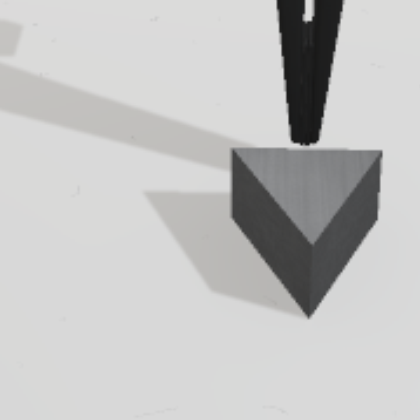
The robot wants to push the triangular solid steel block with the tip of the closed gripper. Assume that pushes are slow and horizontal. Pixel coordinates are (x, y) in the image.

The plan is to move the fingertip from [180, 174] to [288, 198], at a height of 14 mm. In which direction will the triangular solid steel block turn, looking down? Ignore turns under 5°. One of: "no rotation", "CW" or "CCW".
CW
